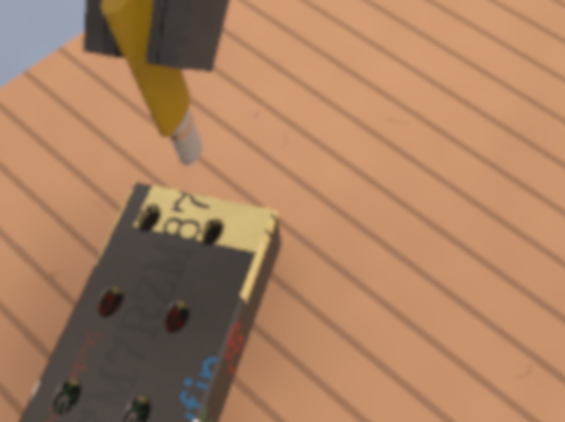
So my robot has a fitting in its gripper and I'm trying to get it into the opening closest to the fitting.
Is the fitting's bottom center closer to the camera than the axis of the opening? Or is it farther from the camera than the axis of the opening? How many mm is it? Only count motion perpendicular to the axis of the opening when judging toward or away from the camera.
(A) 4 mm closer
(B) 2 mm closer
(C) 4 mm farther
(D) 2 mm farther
C
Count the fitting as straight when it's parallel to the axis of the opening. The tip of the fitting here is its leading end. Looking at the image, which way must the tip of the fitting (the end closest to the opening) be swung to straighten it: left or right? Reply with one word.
left
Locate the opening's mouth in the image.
[211, 230]
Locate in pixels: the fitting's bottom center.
[191, 151]
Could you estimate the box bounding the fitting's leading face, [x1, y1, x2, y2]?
[179, 137, 203, 165]
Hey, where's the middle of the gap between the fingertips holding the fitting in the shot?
[150, 62]
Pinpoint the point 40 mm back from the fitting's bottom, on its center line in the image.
[141, 33]
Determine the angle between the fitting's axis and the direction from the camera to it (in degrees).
40.1°
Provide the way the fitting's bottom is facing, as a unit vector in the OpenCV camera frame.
[0.12, 0.55, 0.82]
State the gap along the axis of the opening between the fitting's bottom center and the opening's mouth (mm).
29 mm
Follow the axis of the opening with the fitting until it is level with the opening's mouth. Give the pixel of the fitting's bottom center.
[209, 218]
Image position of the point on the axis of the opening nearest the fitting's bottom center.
[194, 164]
